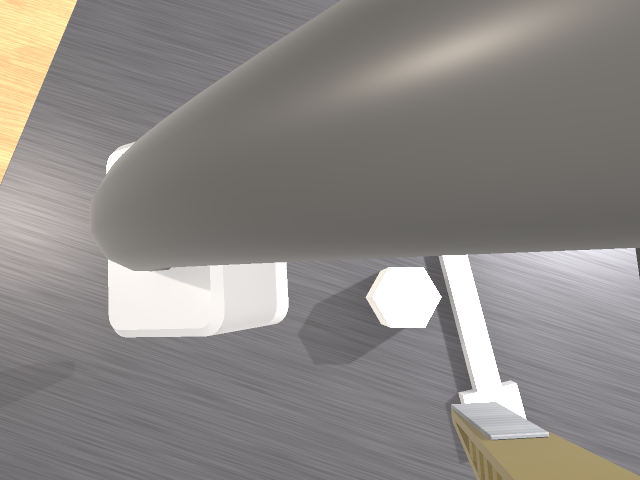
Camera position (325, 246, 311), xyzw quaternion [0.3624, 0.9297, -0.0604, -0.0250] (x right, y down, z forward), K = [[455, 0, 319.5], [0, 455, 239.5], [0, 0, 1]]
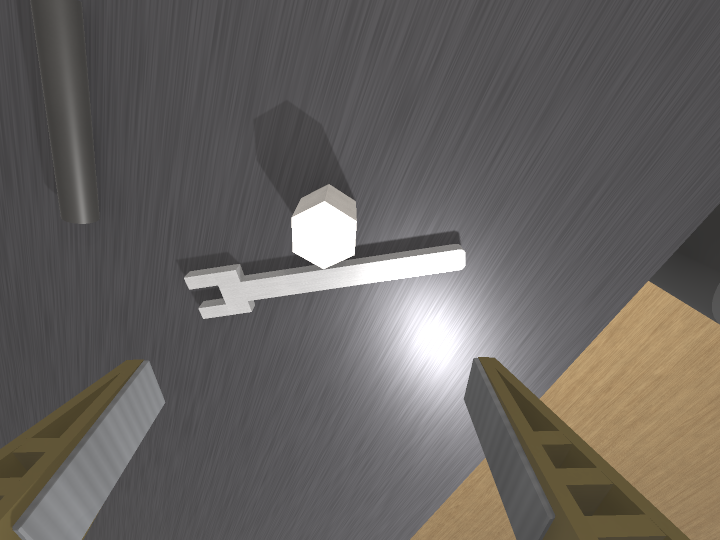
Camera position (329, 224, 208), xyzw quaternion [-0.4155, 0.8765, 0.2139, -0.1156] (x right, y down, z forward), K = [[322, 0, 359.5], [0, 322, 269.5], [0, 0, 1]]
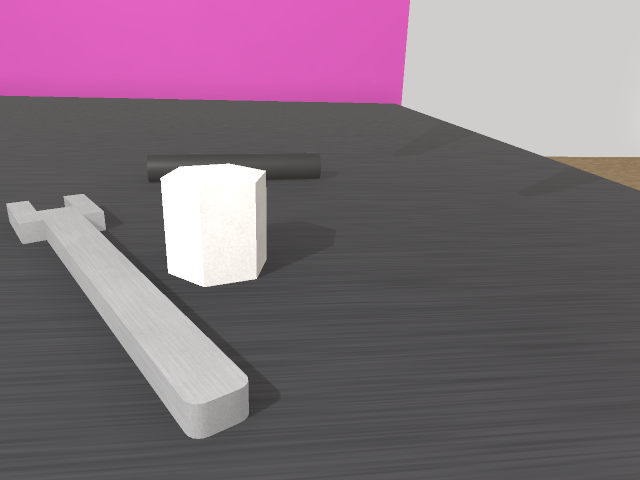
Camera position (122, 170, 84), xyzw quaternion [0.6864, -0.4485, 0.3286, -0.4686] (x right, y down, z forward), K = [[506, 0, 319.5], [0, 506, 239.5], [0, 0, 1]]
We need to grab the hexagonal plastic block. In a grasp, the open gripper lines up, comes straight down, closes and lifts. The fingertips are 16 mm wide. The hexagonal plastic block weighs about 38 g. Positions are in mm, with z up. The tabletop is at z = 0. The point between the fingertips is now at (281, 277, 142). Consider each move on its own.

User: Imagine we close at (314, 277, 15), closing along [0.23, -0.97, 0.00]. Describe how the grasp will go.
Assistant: A finger catches its edge, and pushes it aside.

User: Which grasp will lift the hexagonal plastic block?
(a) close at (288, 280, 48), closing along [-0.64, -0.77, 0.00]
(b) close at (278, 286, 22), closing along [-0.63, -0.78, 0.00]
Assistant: (b)

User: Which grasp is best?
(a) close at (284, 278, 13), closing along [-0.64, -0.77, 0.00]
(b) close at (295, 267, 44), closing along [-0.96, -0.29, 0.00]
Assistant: (a)

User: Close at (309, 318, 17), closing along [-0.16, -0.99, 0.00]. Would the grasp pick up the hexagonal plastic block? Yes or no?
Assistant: No

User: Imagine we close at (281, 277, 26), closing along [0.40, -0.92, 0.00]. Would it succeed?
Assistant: Yes.

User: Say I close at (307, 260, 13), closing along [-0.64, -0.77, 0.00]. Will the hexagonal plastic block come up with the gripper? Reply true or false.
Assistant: false

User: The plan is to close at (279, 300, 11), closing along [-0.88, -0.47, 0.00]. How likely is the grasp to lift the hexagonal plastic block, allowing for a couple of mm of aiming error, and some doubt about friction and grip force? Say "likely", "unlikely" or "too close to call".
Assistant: too close to call
